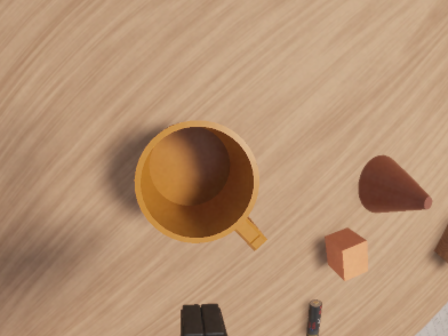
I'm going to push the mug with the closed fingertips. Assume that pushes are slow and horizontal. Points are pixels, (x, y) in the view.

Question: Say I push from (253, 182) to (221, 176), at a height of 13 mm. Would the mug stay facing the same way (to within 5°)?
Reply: Yes.
